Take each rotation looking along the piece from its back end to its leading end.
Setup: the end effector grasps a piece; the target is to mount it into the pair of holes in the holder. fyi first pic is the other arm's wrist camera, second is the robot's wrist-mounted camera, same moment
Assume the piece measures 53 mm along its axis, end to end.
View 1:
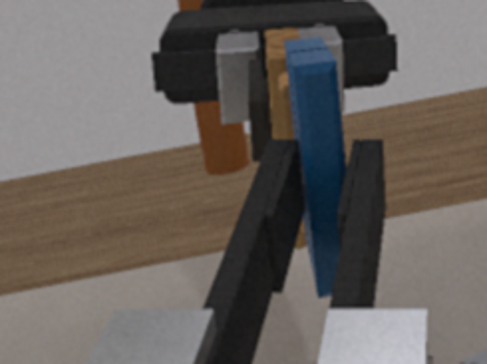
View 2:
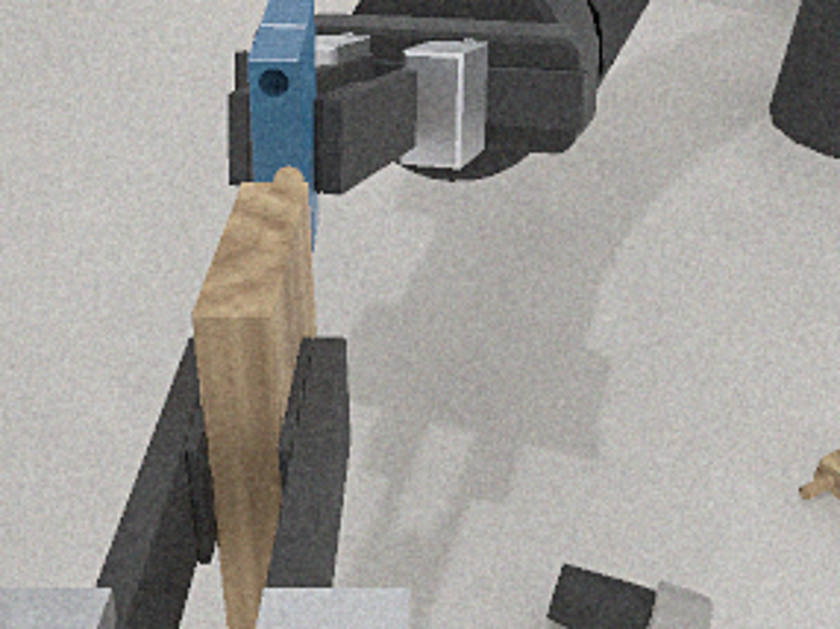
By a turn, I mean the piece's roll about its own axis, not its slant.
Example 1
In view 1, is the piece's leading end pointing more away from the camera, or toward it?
toward
